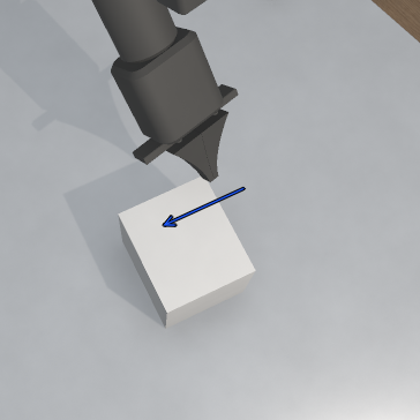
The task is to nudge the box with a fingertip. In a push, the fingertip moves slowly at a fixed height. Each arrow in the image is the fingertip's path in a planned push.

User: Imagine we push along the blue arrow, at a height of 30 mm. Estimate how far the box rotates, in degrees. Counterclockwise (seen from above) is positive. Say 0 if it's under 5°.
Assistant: 44
